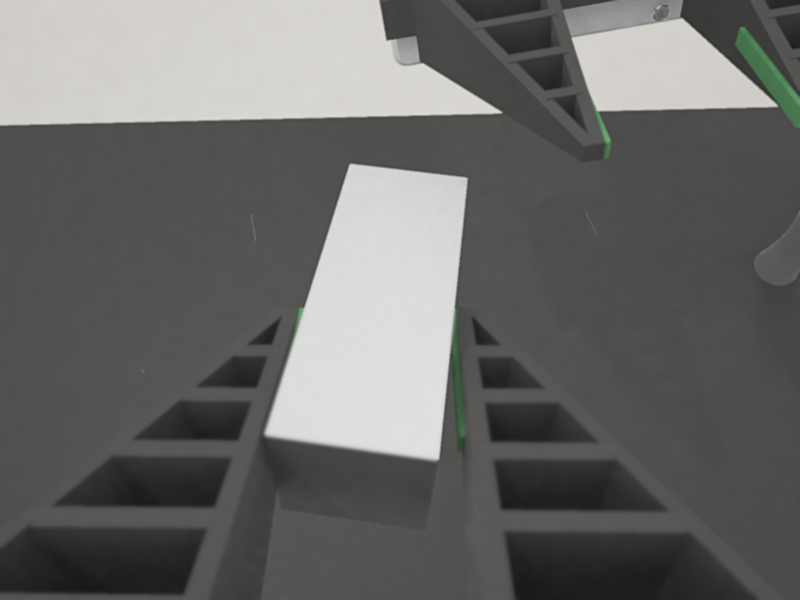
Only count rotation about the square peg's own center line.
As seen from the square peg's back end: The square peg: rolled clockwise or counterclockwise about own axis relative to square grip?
clockwise

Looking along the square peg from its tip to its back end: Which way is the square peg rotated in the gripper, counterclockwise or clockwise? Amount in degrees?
3° counterclockwise

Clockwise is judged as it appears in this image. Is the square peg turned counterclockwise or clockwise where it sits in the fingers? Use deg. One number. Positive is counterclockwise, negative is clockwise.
-3
